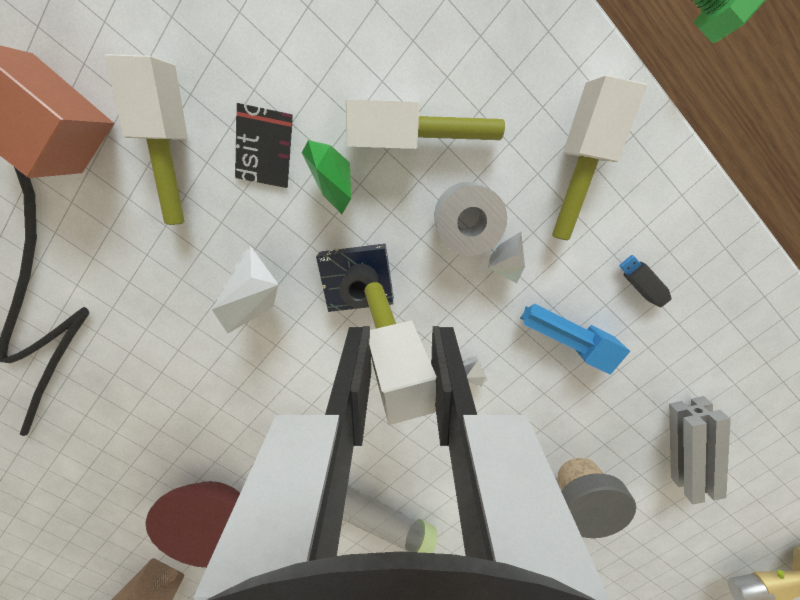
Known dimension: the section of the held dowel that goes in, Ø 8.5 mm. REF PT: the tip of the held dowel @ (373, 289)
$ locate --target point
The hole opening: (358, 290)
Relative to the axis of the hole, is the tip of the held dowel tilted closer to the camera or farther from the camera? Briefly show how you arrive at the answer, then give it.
Tip at (373, 289)
50 mm back along its center line: (399, 366)
If it were straight, that would be at (363, 343)
The difference has a component of 19.3 px farther from the camera
At about 2.54 px/mm, that's 19.3 / 2.54 = 7.6 mm
Its rear end leans asin(7.6 / 50) = 9° that way, so its tip points closer to the camera
Answer: closer
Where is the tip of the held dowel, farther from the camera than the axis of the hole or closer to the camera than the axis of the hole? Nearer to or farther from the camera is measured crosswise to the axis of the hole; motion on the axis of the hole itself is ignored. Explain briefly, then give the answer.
Tip at (373, 289), hole at (358, 290)
Gap along the axis ≈ 1.3 mm
Pushed straight in, it lands at (373, 288)
Its miss has a component of 6.1 px closer to the camera
Scale that way ≈ 2.02 px/mm
Offset = 6.1 / 2.02 = 3.0 mm
Answer: closer
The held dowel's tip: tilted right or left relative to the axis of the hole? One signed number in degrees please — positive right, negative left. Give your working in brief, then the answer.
Tip at (373, 289)
50 mm back along its center line: (399, 366)
If it were straight, that would be at (363, 343)
The difference has a component of 42.2 px right
At about 2.91 px/mm, that's 42.2 / 2.91 = 14.5 mm
Its rear end leans asin(14.5 / 50) = 17° that way, so its tip points left
Answer: -17
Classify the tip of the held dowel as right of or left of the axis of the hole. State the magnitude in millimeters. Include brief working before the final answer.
Tip at (373, 289), hole at (358, 290)
Gap along the axis ≈ 1.3 mm
Pushed straight in, it lands at (373, 288)
Its miss has a component of 14.4 px right
Scale that way ≈ 2.18 px/mm
Offset = 14.4 / 2.18 = 6.6 mm
Answer: right, 6.6 mm
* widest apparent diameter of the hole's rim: 19 px
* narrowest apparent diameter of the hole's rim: 18 px
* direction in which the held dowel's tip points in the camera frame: [-0.24, -0.57, 0.79]
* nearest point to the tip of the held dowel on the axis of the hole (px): (358, 292)
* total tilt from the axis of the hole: 19 degrees
